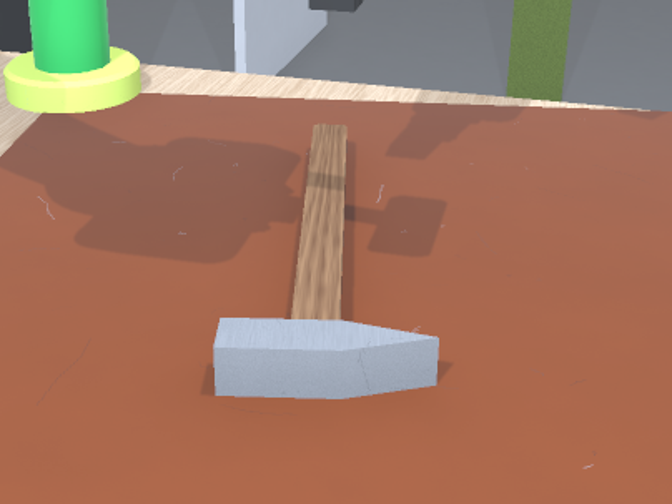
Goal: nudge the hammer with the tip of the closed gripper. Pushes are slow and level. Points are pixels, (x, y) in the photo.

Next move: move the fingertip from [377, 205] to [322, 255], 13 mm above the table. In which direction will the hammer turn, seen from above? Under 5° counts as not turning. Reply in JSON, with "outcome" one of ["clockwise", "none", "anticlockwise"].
{"outcome": "anticlockwise"}
